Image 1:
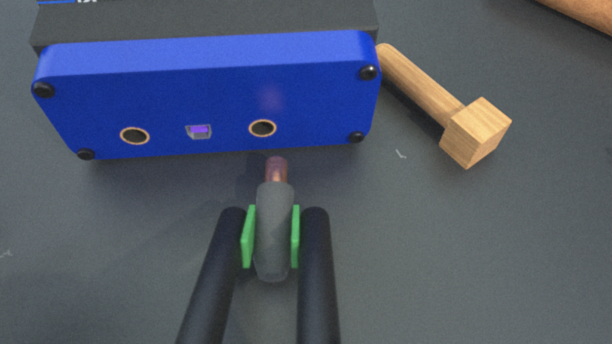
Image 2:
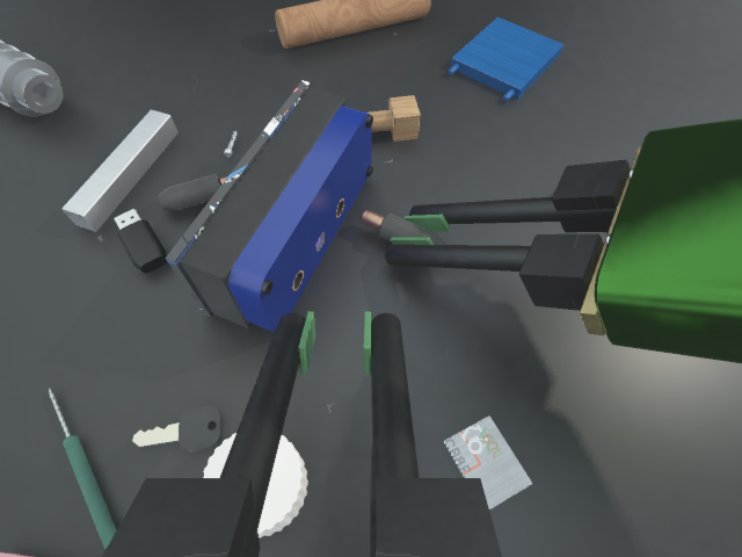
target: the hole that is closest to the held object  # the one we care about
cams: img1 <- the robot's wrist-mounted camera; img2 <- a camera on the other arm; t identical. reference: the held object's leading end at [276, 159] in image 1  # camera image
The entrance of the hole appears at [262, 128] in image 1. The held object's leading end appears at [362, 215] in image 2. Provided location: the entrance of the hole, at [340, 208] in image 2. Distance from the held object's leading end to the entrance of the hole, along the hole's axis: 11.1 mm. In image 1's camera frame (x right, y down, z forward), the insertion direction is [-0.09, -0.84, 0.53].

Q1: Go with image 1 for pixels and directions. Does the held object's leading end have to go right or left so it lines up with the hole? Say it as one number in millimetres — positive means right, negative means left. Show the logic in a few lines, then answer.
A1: Leading end at [276, 159], hole at [262, 128]
Gap along the axis ≈ 11.1 mm
Pushed straight in, it lands at [275, 137]
Its miss has a component of 11.8 px right
Scale that way ≈ 2.5 px/mm
Offset = 11.8 / 2.5 = 4.7 mm
Answer: -4.7
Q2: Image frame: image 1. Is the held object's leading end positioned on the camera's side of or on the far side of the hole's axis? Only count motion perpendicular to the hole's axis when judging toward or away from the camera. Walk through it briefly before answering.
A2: Image 1: leading end at [276, 159], hole at [262, 128]
Image 2: leading end at [362, 215], hole at [340, 208]
Let g be the gap along the axis, d the offset away from image 1's camera, and s the offset to the right in image 1
s ≈ 4.7 mm
In image 1 it looks 12.7 mm out along the axis: 0.79 g + 0.62 d - 0.01 s = 12.7
In image 2 it looks -0.1 mm across the axis (down is positive): 0.59 d - 0.81 s = -0.1
Solving: g = 11.2 mm, d = 6.3 mm
Answer: Far side
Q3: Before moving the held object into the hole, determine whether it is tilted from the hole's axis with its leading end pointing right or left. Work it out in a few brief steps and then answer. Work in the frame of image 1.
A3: Leading end at [276, 159]
30 mm back along its center line: [273, 228]
If it were straight, that would be at [281, 228]
The difference has a component of 7.8 px left
At about 2.78 px/mm, that's 7.8 / 2.78 = 2.8 mm
Its back end leans asin(2.8 / 30) = 5° that way, so its leading end points right
Answer: Right
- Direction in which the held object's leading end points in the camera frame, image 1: [0.00, -0.84, 0.54]
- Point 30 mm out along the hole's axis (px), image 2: [391, 225]
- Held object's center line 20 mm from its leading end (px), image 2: [394, 229]
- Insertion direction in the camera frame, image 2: [-0.92, -0.34, 0.20]
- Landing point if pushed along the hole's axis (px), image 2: [344, 209]
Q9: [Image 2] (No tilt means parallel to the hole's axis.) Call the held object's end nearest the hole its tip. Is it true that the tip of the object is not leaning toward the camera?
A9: Yes
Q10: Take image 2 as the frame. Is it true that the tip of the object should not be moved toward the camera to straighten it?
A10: No
